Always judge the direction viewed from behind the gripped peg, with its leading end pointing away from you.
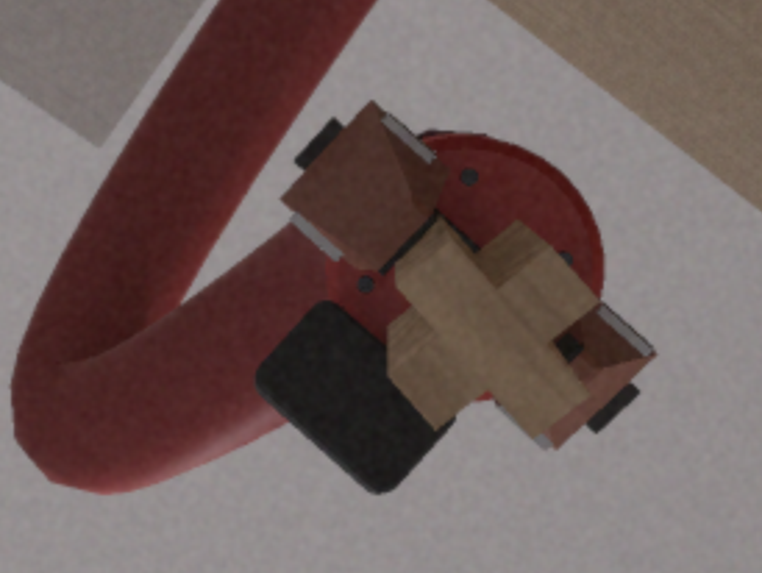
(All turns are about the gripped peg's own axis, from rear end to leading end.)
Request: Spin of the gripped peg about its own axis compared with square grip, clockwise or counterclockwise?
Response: Counterclockwise

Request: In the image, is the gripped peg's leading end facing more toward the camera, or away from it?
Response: Toward

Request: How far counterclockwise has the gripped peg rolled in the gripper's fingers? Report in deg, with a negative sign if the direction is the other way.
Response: 6
